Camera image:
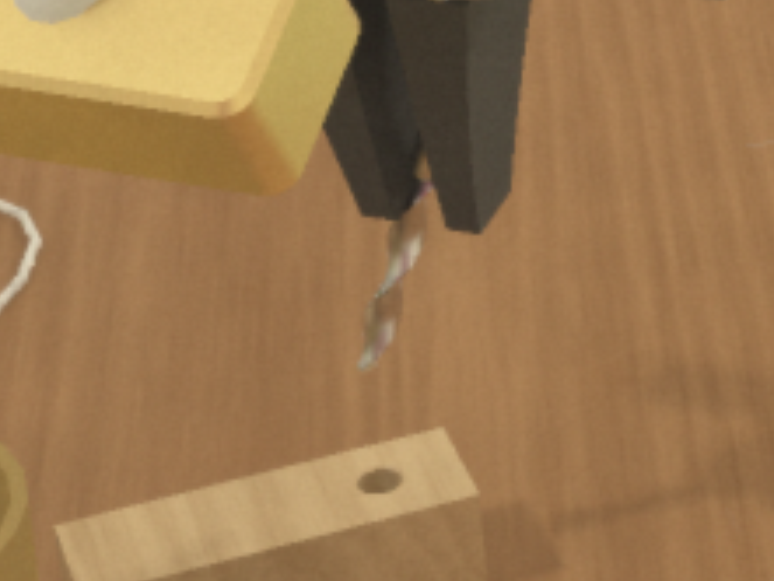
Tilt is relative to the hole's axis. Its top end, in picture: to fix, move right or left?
left

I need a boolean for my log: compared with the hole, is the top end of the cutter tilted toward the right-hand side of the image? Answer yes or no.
yes
